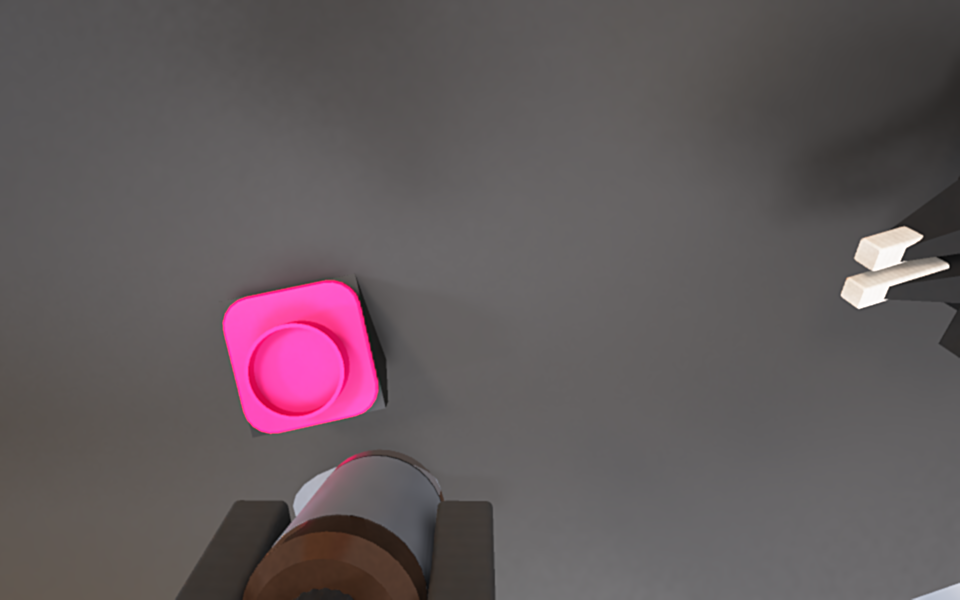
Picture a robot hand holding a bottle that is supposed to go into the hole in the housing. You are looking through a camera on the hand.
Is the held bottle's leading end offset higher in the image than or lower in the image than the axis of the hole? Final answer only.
Lower

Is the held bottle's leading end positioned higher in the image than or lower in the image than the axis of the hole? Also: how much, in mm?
Lower, 6.3 mm

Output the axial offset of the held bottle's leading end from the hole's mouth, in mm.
84.0 mm

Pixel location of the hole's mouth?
(294, 372)

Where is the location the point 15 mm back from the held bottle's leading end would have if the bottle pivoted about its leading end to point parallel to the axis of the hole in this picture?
(371, 556)

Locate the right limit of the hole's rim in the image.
(340, 371)

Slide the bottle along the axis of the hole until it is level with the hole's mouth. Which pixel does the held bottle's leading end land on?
(414, 389)

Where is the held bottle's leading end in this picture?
(384, 506)

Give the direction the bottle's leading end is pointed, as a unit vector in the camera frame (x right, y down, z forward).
[0.03, -0.06, 1.00]

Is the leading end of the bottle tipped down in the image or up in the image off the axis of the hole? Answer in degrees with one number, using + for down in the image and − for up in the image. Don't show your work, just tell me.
0

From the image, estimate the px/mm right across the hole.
3.1
